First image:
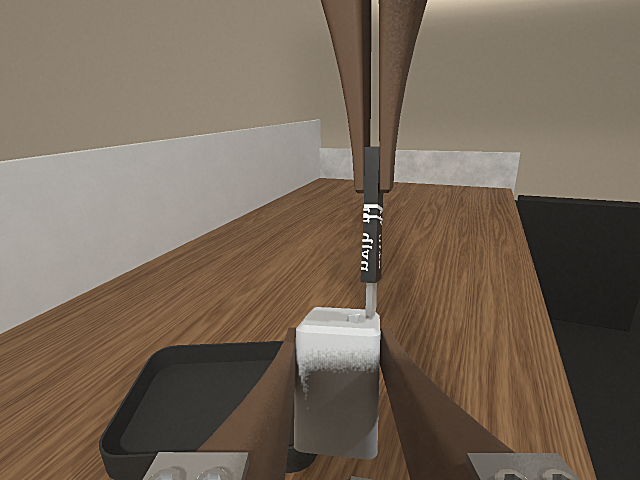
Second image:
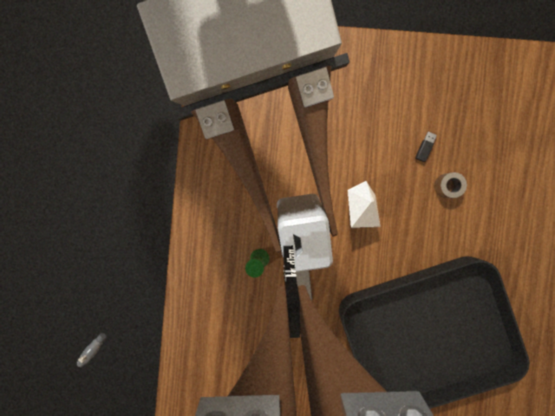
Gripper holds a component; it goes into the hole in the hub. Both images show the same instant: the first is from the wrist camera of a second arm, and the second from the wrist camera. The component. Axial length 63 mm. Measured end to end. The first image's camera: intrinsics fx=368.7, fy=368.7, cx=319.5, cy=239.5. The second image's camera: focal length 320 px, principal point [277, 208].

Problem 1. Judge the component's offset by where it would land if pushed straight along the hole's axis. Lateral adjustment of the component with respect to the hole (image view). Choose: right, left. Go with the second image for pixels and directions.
Right
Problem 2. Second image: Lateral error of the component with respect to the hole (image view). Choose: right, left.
Left
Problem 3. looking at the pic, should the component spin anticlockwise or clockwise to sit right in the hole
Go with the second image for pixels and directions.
anticlockwise
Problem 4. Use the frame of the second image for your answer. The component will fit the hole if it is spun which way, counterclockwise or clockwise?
counterclockwise
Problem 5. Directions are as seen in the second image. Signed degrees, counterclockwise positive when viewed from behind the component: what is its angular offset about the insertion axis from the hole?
-7.7
